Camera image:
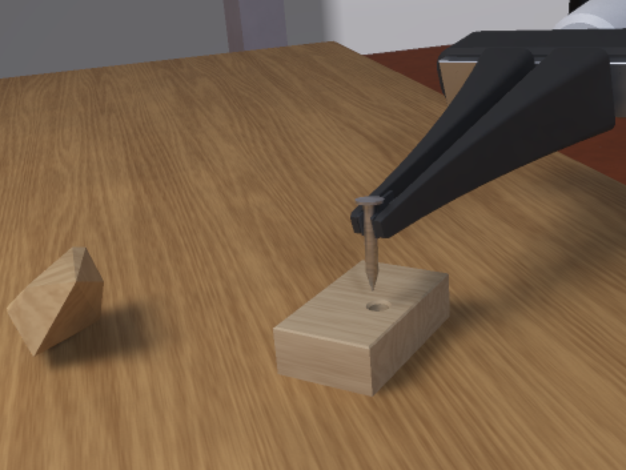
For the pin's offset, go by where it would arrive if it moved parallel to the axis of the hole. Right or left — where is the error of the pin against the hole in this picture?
Left
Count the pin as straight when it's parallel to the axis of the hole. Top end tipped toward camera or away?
away
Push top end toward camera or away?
toward
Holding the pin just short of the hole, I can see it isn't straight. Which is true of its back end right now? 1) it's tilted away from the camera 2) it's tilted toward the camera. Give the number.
1
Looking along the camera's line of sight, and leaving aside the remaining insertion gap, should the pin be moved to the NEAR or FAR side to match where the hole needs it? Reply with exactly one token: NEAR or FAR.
FAR
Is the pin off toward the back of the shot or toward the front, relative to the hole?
Toward the front
